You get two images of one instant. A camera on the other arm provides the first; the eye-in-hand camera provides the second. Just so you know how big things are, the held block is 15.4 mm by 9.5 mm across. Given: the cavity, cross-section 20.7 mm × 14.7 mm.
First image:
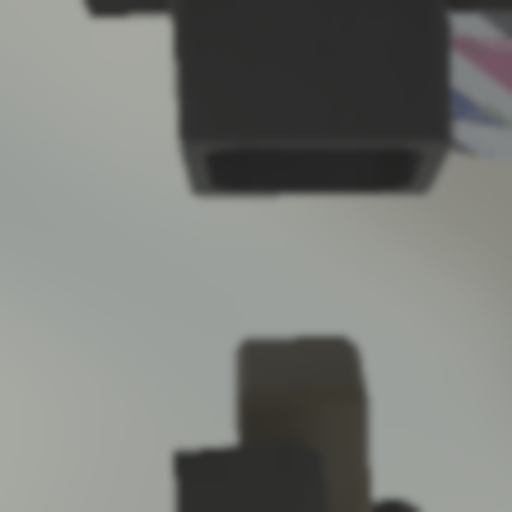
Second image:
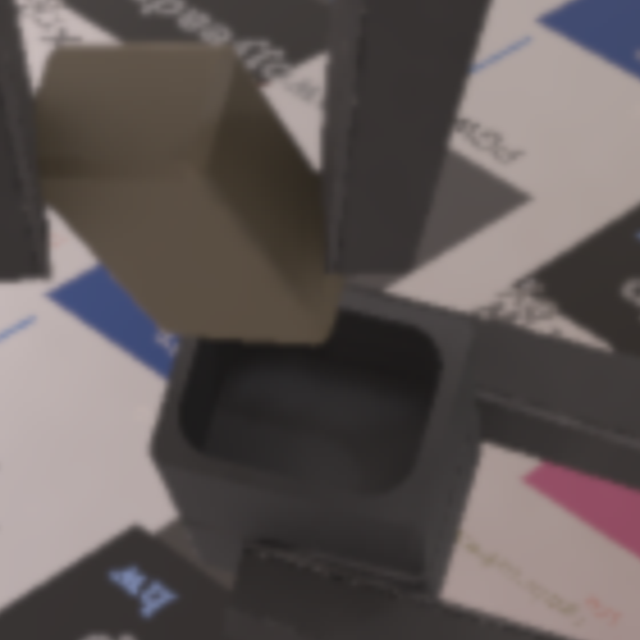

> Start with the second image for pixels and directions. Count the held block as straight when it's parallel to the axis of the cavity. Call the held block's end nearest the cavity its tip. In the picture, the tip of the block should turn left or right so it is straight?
left
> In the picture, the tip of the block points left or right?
right
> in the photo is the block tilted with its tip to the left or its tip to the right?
right
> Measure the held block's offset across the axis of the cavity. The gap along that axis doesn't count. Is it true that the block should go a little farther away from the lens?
No
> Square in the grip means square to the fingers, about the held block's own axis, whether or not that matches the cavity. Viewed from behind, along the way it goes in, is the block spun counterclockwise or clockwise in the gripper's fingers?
clockwise
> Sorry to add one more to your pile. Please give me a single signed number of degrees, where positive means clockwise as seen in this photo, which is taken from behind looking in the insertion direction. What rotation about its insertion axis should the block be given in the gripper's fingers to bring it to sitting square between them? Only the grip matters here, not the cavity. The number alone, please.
-21
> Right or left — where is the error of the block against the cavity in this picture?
Left
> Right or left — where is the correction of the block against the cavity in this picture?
Right
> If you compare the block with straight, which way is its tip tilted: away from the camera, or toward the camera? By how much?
Toward the camera, 10 degrees
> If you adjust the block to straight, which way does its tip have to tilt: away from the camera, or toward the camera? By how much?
Away from the camera, 10 degrees
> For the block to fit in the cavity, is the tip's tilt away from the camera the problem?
No
